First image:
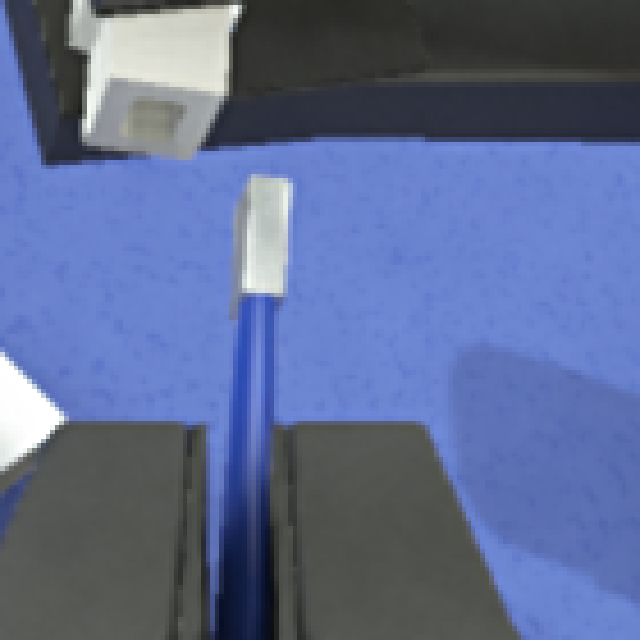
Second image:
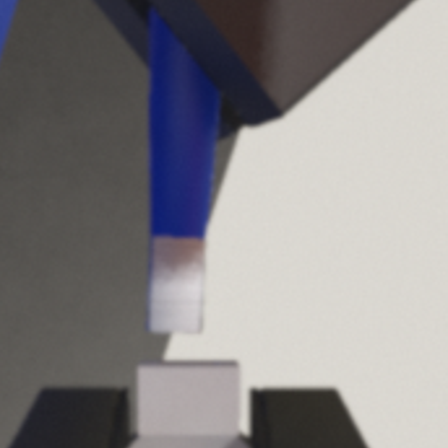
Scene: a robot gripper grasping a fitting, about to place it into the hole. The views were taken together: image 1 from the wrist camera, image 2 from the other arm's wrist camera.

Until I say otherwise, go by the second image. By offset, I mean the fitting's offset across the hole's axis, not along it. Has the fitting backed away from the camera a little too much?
No
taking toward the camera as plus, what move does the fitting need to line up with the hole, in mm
-9 mm
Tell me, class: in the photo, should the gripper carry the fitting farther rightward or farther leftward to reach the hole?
It should carry it farther rightward.
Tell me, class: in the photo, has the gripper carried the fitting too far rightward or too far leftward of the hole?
It has carried it too far leftward.
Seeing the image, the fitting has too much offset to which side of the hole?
The left
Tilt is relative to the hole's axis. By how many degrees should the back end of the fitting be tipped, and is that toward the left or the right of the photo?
3°, toward the left.
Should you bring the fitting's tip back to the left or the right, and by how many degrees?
The right, 3°
